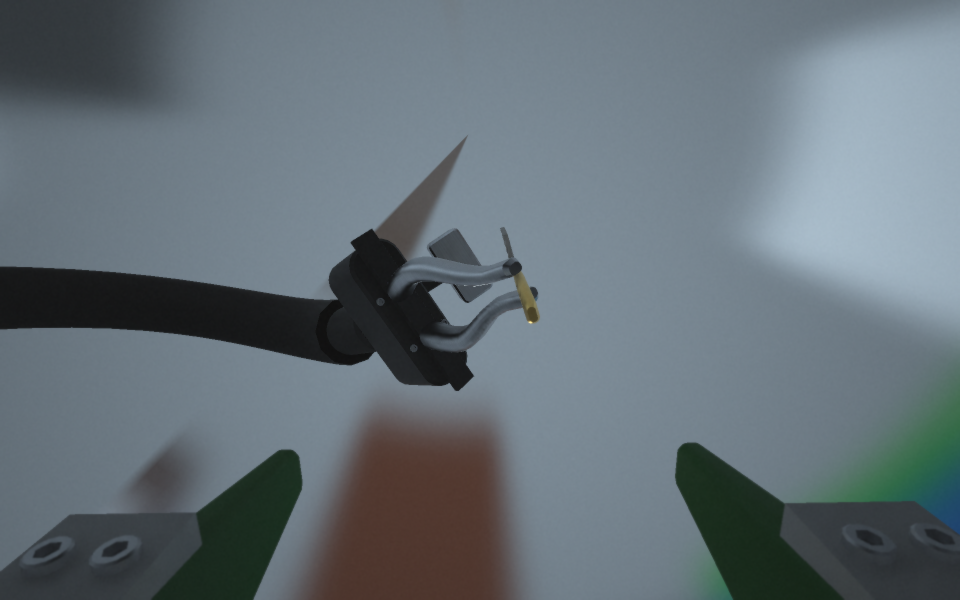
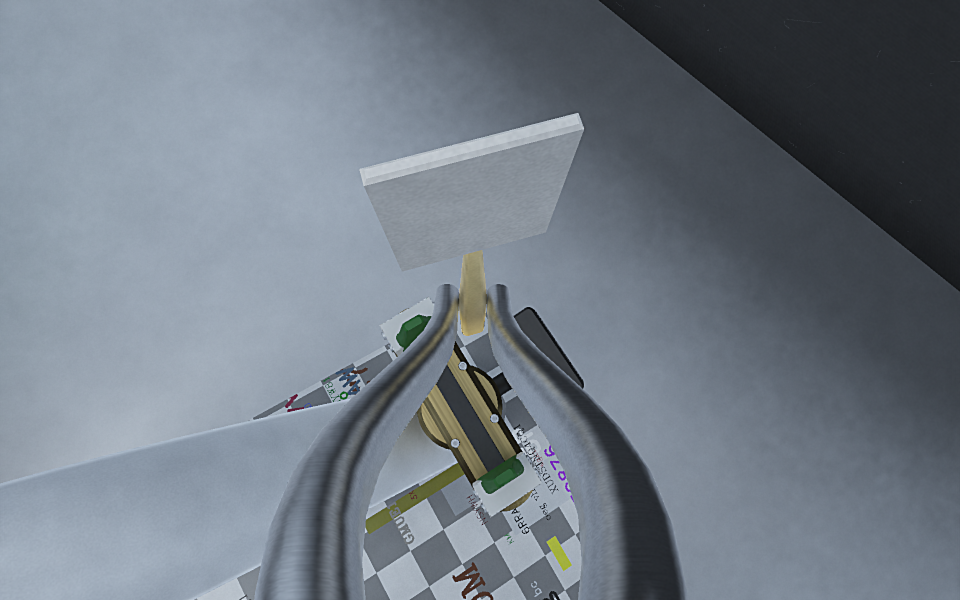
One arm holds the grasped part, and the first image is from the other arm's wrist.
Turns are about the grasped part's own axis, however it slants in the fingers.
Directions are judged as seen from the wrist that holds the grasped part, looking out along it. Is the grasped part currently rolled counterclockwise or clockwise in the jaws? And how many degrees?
Counterclockwise, 16°

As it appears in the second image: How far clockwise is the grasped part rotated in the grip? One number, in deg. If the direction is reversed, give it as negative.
-16

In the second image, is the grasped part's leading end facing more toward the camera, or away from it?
Away

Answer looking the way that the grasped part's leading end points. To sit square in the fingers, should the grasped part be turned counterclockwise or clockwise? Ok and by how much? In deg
Clockwise, 16°
